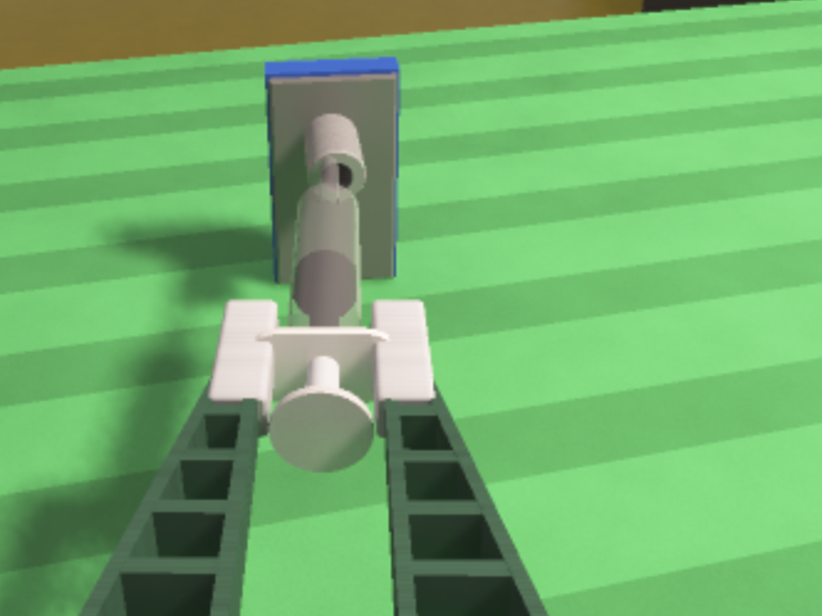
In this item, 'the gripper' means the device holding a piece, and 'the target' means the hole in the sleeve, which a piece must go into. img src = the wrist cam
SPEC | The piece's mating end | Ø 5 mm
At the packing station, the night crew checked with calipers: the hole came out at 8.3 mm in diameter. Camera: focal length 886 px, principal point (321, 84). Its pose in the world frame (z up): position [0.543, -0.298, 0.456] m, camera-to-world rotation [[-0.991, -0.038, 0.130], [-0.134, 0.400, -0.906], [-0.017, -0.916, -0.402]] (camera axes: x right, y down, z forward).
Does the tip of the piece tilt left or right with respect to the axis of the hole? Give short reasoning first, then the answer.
Tip at (329, 163)
50 mm back along its center line: (325, 280)
If it were straight, that would be at (347, 281)
The difference has a component of 20.9 px left
At about 4.91 px/mm, that's 20.9 / 4.91 = 4.3 mm
Its rear end leans asin(4.3 / 50) = 5° that way, so its tip points right
Final answer: right
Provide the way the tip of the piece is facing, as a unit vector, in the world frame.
[0.11, -0.99, -0.01]
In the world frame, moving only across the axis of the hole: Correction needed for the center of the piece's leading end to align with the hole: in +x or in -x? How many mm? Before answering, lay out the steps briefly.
Move right ≈ 1.4 mm, along [-0.97, -0.20, 0.12]
Move away from the camera ≈ 4.8 mm, along [-0.12, -0.02, -0.99]
x: 1.4 × -0.97 + 4.8 × -0.12 = -1.9 mm
Final answer: -x, 1.9 mm
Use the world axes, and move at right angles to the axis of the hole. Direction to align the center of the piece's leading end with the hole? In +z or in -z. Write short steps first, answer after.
Move right ≈ 1.4 mm, along [-0.97, -0.20, 0.12]
Move away from the camera ≈ 4.8 mm, along [-0.12, -0.02, -0.99]
z: 1.4 × 0.12 + 4.8 × -0.99 = -4.6 mm
Final answer: -z
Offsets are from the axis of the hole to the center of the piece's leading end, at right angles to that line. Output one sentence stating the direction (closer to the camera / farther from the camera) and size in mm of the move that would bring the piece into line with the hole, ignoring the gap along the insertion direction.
Move it 4.8 mm farther from the camera.
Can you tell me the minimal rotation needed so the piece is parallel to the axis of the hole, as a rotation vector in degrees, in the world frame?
[0, 0, 5]
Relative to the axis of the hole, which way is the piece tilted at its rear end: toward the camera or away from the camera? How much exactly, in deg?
toward, 1°
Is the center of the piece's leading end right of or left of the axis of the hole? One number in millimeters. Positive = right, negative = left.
-1.4
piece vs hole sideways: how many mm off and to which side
1.4 mm, left
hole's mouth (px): (337, 177)
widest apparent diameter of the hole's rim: 32 px
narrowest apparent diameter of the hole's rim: 28 px
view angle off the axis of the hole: 30°
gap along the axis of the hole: 0.6 mm
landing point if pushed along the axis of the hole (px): (329, 161)
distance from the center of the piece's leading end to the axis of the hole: 5.0 mm
